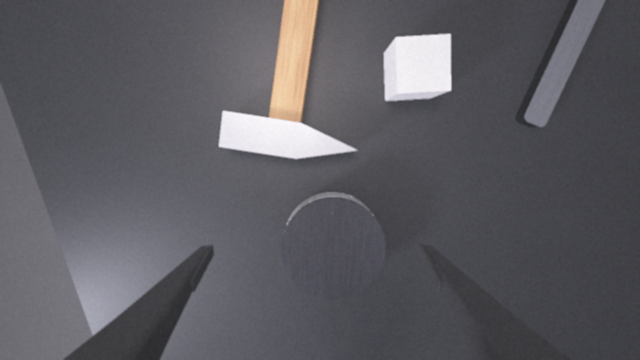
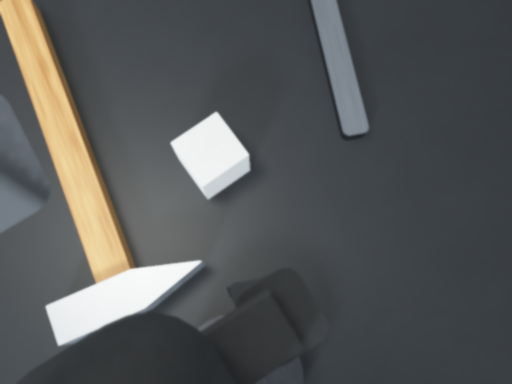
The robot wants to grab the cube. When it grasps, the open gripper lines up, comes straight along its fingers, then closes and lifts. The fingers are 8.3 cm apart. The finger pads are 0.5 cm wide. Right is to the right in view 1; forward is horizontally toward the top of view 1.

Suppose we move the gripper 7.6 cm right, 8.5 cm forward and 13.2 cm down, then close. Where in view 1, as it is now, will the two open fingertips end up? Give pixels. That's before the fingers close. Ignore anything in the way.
[359, 89] and [462, 89]

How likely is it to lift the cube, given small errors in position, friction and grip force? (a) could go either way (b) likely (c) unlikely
b
